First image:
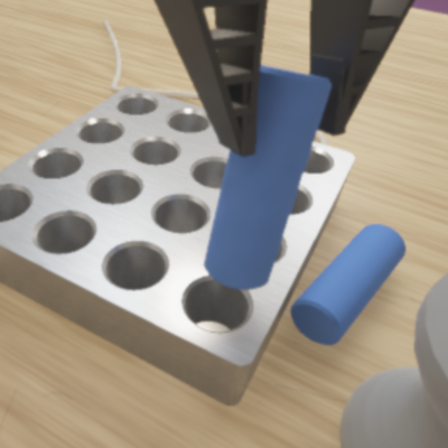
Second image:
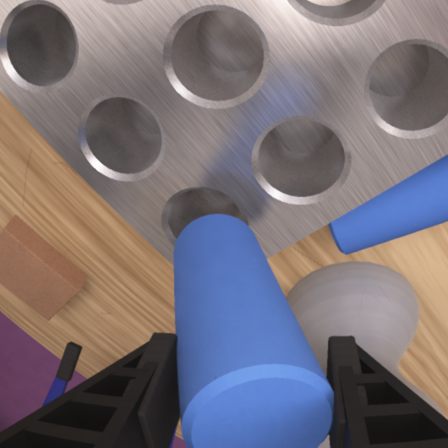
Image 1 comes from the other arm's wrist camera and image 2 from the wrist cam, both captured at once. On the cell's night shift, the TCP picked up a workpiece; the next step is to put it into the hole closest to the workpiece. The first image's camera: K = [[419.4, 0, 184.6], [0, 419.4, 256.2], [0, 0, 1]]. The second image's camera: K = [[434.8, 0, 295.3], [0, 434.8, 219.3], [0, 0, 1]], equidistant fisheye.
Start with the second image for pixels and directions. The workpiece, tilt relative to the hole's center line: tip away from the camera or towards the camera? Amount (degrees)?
19° away

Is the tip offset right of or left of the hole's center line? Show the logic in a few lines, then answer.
Tip at [216, 253], hole at [204, 225]
Gap along the axis ≈ 16.3 mm
Pushed straight in, it lands at [223, 225]
Its miss has a component of 18.3 px right
Scale that way ≈ 2.69 px/mm
Offset = 18.3 / 2.69 = 6.8 mm
Answer: right

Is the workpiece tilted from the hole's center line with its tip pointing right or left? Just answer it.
left

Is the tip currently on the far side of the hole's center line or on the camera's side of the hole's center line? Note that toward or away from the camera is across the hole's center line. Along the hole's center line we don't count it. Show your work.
The second image: tip at [216, 253], hole at [204, 225]
The first image: tip at [235, 273], hole at [217, 302]
Let g be the gap along the axis, d the offset away from the second image's camera, and s the offset to the right in the second image
s ≈ 6.8 mm
In the second image it looks 7.5 mm out along the axis: 0.6 g + 0.8 d - 0.03 s = 7.5
In the first image it looks 13.3 mm out along the axis: 0.6 g - 0.77 d + 0.2 s = 13.3
Solving: g = 16.4 mm, d = -2.7 mm
Answer: camera's side
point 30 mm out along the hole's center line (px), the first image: [223, 257]
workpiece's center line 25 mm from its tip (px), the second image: [224, 287]
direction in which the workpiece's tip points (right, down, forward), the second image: [-0.26, -0.33, 0.91]
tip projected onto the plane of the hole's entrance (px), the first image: [231, 296]

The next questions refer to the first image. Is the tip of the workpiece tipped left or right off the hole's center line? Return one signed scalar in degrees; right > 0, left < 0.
-5

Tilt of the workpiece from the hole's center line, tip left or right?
left

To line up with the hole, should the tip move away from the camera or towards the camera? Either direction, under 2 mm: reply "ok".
towards
